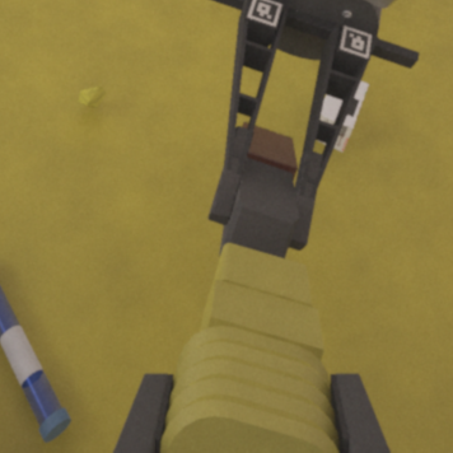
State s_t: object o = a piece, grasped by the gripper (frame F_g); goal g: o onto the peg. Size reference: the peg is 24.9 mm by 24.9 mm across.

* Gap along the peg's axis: 25 mm
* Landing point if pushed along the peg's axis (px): [255, 255]
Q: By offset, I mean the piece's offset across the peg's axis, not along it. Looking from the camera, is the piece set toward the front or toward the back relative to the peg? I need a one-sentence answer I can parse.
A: It is set toward the back.
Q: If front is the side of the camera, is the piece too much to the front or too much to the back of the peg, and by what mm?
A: Too much to the back, 6 mm.
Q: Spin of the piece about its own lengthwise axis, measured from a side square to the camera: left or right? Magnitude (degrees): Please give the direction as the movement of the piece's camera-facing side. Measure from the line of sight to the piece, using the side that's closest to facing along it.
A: Right, 15 degrees
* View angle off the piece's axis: 31 degrees
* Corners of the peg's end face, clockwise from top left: [242, 206], [292, 224], [275, 273], [225, 255]
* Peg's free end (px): [258, 239]
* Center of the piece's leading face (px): [254, 294]
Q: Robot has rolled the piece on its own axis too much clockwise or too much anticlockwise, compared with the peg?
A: anticlockwise
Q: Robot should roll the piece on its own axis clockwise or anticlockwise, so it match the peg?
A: clockwise
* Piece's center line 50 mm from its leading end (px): [252, 407]
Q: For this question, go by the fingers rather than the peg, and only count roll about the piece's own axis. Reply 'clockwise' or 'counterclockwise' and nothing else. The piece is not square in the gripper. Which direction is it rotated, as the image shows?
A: clockwise
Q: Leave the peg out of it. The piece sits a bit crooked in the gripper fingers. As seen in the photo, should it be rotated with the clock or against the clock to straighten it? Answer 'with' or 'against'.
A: against
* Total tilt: 0 degrees
